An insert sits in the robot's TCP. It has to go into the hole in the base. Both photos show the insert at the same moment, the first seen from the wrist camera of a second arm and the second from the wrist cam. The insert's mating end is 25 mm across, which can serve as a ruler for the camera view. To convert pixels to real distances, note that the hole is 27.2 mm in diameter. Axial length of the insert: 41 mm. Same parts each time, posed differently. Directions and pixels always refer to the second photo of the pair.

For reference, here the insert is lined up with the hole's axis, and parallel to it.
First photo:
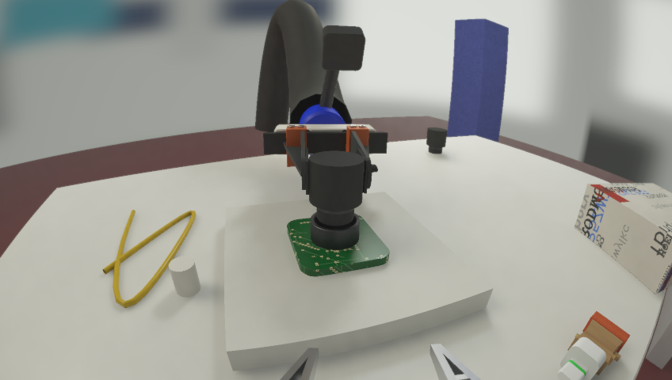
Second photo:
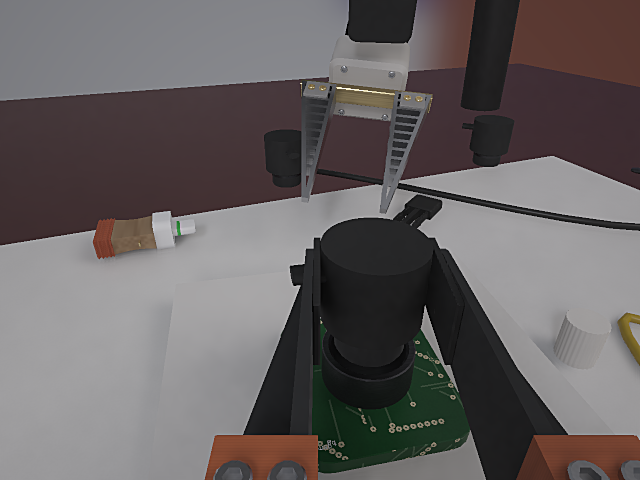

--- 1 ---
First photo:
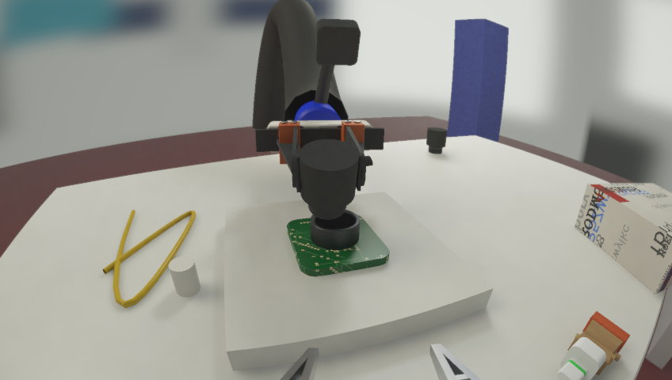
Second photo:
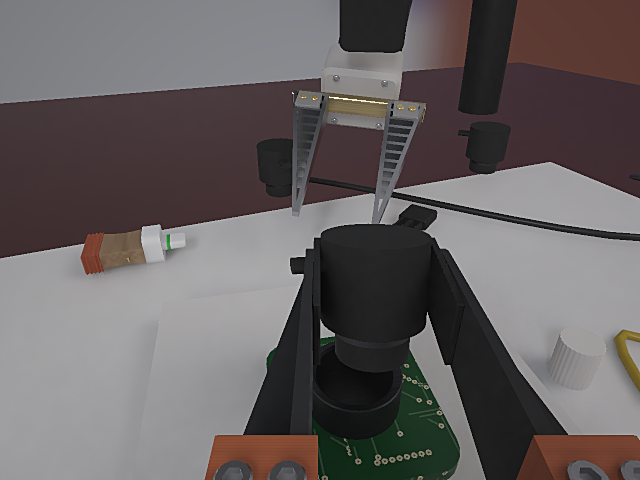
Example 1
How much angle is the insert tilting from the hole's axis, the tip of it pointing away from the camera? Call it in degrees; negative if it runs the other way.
-16
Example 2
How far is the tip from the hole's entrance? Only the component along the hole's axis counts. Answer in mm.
9 mm
